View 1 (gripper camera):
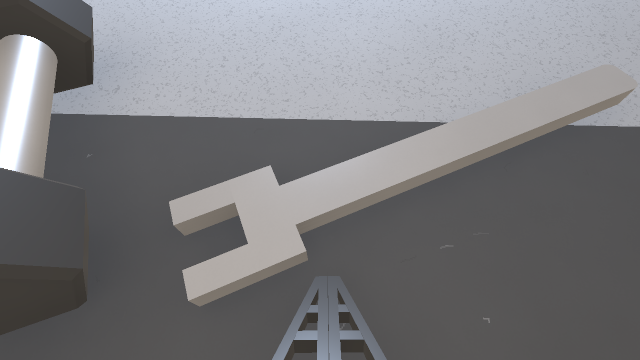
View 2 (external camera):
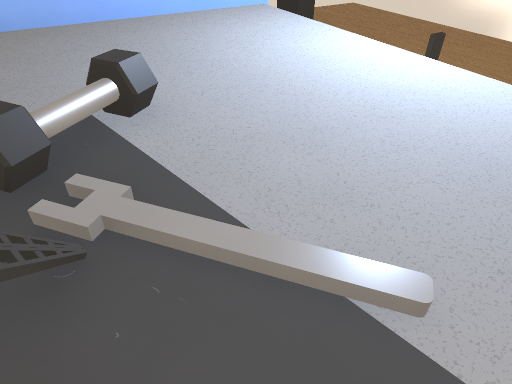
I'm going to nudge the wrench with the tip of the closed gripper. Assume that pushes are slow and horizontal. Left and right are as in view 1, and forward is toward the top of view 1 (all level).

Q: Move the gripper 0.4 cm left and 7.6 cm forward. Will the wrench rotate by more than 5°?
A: Yes
